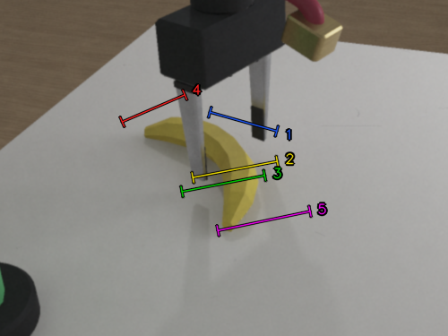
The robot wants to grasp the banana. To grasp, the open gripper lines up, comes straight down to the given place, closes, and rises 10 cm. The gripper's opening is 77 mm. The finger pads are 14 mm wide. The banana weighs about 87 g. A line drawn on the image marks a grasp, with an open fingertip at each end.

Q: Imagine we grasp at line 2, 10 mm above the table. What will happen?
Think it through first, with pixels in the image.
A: Open fingertips: (192, 177) and (277, 161)
Way in: clear.
The fingers overlap it by 17 mm from their tips.
Width at the pads: 31 mm
Once gripped, the pads press on it head-on.
Weight: about 87 g
Center of mass: (216, 156), 26 mm horizontally from the middle of where it's gripped
The pads can hold that.
Answer: It's held firmly, and lifts cleanly.
